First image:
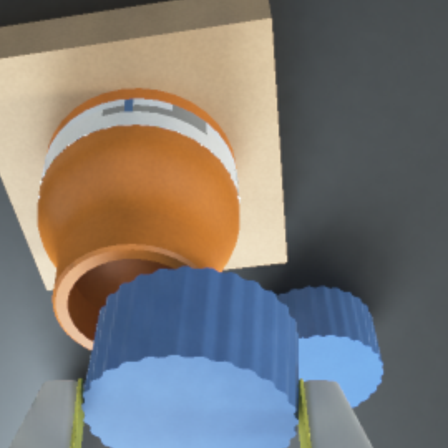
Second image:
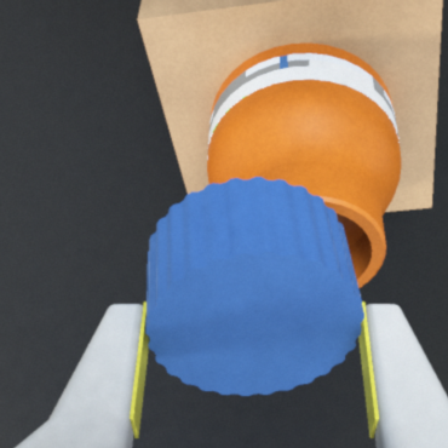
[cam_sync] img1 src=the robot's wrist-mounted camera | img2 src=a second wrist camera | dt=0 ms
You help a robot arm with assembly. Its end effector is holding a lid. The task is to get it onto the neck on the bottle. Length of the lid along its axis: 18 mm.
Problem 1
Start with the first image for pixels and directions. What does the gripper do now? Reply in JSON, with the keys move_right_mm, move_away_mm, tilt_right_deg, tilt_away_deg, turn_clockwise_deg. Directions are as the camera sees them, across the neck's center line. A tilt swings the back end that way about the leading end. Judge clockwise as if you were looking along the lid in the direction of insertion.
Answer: {"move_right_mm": -11.4, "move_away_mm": -3.2, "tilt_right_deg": 5, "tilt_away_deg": -4, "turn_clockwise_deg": 0}
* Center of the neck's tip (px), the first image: x=135, y=309
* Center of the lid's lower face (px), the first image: x=197, y=336
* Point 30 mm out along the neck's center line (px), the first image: x=128, y=447
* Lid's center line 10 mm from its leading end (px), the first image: x=192, y=381
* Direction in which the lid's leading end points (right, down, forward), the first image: [0.08, -0.80, 0.59]
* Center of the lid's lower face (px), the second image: x=247, y=256
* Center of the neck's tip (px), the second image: x=307, y=255
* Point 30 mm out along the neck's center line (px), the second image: x=313, y=390
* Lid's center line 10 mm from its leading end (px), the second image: x=252, y=295
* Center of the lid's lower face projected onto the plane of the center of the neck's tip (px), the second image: x=248, y=242
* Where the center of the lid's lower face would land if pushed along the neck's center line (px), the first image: x=197, y=322

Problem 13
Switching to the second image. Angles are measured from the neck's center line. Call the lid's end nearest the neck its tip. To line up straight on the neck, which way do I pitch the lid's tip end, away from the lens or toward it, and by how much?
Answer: Toward the lens, 3°

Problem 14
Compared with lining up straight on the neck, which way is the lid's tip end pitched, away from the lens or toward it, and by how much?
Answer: Away from the lens, 3°
